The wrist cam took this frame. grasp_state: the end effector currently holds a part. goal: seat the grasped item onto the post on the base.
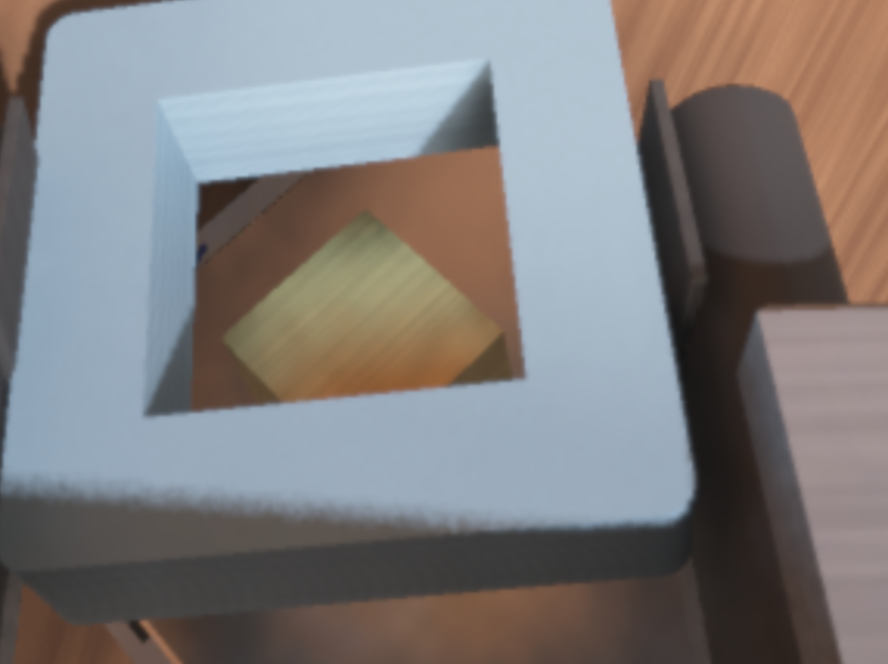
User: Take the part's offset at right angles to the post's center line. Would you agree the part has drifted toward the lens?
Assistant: Yes
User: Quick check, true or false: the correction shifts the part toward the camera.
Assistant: False
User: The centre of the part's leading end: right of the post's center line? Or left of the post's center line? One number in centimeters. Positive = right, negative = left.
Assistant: 0.04
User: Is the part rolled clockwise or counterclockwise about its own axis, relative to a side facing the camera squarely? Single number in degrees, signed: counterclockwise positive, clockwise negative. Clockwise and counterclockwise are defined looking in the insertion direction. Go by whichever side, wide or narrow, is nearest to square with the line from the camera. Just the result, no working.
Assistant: -16
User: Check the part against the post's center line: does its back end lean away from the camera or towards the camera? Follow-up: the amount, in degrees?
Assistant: 0°
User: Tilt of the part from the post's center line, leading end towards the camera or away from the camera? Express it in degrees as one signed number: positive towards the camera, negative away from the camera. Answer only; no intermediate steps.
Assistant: 0
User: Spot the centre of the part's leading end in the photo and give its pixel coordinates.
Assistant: [354, 305]
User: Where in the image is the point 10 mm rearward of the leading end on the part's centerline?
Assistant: [331, 240]
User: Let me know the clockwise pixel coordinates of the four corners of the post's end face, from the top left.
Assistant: [220, 338], [365, 208], [503, 331], [353, 475]
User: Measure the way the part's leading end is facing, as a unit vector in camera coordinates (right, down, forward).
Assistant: [0.17, 0.60, 0.78]
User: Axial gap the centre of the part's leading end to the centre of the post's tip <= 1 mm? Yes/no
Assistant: no
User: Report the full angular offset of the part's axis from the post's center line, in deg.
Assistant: 0°
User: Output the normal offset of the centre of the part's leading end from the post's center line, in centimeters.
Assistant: 0.10 cm
